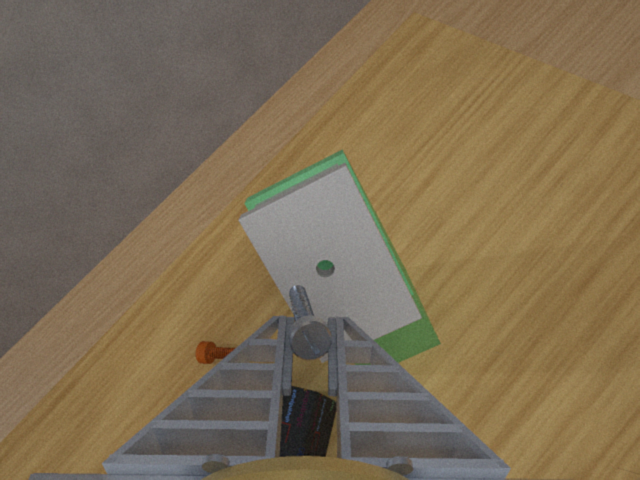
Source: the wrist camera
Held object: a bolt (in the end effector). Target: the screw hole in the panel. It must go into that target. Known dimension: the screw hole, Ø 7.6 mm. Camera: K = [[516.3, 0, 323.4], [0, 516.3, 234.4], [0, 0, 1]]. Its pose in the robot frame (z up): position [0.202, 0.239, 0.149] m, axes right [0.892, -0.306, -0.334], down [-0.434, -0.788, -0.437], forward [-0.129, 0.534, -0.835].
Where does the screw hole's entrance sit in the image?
(325, 268)

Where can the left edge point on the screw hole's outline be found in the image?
(316, 268)

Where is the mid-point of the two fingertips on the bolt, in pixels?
(311, 321)

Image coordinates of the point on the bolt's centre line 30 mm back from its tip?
(307, 327)

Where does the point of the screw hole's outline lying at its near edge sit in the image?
(325, 259)

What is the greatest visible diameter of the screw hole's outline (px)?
19 px

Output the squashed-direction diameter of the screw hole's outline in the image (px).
17 px

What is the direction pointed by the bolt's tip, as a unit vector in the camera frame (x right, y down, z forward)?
[-0.14, -0.22, 0.97]

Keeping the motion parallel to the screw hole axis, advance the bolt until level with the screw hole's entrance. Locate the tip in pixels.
(300, 259)

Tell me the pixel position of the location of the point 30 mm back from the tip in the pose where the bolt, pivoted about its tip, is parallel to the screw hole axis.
(293, 336)

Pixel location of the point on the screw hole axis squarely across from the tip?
(326, 303)

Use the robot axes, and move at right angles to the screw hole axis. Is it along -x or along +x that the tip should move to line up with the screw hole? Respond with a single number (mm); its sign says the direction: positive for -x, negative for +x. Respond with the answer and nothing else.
-7

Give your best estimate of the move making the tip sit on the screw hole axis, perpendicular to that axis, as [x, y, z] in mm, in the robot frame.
[7.0, -5.4, -6.2]

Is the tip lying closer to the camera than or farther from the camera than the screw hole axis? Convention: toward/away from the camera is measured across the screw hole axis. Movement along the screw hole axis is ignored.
closer

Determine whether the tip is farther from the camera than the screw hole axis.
no

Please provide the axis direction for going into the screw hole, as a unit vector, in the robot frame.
[0.00, 0.76, -0.65]

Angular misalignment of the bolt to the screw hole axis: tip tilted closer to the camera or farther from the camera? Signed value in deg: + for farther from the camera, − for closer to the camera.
6

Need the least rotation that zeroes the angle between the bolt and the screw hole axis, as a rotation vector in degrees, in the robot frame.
[2, -6, -7]

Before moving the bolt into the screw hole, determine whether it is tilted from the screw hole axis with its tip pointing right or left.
left
